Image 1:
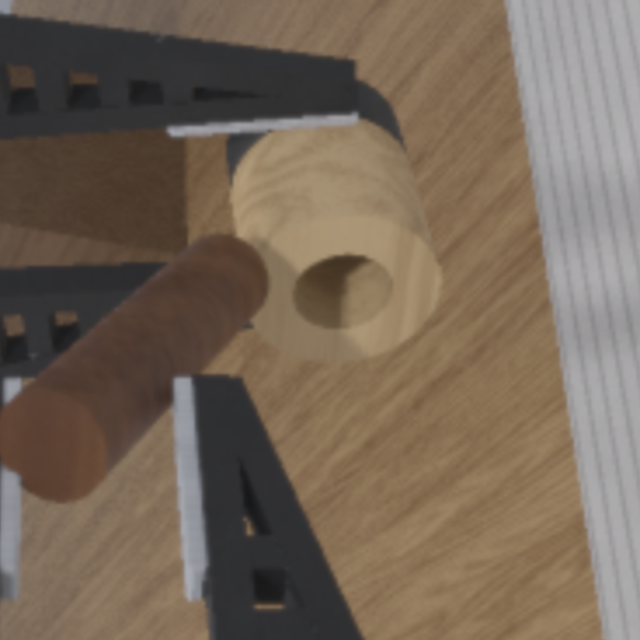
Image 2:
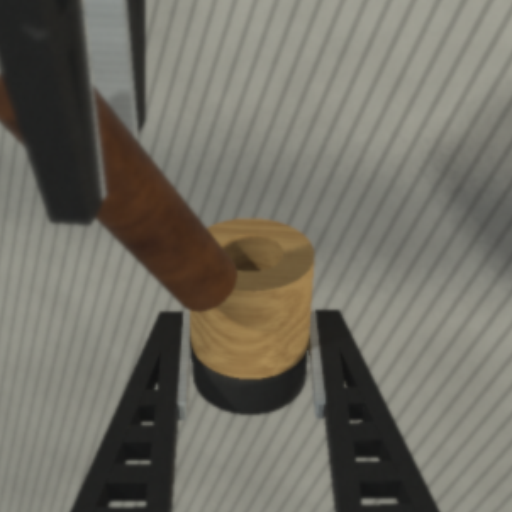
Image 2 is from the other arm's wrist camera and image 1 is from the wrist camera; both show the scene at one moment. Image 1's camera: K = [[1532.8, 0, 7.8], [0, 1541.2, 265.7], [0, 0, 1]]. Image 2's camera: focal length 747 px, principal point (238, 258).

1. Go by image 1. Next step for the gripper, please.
Swing the held part's tail end 19.3° to the right and 25.4° away from the viewer, pivoting on its tip. Shift the held part 12 mm to the right and 8 mm away from the viewer. Then guide it straight in.
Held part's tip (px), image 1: (223, 278)
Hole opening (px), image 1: (342, 292)
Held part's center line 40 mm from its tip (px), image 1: (73, 423)
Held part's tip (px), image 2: (205, 281)
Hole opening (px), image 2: (250, 252)
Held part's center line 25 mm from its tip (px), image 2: (123, 188)
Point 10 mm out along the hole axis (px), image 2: (251, 200)
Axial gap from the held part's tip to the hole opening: 4 mm
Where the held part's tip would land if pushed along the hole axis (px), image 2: (206, 300)
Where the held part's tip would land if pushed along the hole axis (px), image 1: (220, 257)
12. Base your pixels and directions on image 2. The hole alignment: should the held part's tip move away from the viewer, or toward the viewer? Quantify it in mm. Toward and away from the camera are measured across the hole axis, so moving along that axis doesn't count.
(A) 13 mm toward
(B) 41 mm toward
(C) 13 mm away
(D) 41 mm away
C
